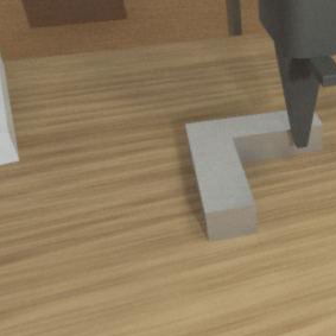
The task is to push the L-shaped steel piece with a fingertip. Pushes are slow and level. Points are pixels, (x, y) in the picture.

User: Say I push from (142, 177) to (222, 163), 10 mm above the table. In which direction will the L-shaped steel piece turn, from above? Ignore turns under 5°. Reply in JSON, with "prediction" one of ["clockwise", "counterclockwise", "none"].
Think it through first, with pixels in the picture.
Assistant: In the picture, it goes mostly right.
The center of mass is at (241, 157).
The push's line passes through the center of mass.
Pushing right, through the center of mass, slides it with almost no turn.
Answer: {"prediction": "none"}
